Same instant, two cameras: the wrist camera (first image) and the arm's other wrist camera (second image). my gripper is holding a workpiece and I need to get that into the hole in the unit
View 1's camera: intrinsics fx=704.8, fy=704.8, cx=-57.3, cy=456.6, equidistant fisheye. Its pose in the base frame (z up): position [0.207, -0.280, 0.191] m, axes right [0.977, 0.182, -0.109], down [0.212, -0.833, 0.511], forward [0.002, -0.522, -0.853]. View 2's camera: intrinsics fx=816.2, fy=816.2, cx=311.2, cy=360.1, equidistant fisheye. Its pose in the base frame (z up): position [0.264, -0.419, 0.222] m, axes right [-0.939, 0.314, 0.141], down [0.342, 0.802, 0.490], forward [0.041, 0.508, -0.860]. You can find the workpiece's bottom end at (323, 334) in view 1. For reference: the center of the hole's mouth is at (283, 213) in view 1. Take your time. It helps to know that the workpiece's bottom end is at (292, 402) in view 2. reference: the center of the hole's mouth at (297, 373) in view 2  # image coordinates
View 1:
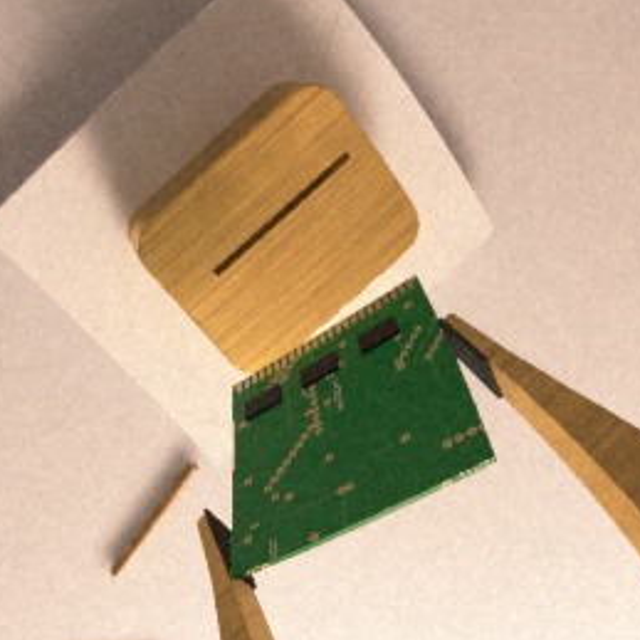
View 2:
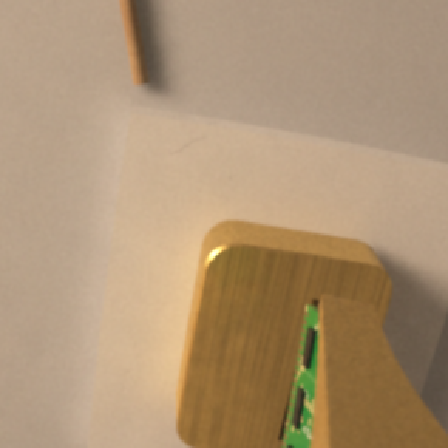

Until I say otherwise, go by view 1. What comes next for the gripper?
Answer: Tilt the workpiece's tail end 11° right and 13° up in the image, pivoting on its leading end. Move the workpiece 0.24 cm right and 1.76 cm up in the image. Then guide it straight in.
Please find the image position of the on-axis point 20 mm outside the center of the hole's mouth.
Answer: (311, 230)
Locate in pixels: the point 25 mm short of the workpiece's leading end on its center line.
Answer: (339, 408)
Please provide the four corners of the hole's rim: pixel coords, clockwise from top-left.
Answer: (212, 270), (346, 151), (351, 157), (217, 276)
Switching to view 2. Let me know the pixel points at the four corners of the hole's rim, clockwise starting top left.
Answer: (312, 298), (320, 299), (284, 440), (277, 439)
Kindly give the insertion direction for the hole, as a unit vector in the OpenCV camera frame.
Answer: [-0.14, -0.49, 0.86]
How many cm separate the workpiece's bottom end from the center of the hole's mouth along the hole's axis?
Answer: 4.17 cm
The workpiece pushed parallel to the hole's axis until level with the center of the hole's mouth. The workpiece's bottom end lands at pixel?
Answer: (274, 324)
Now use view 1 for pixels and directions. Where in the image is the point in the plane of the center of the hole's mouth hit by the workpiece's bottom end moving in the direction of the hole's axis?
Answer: (265, 277)
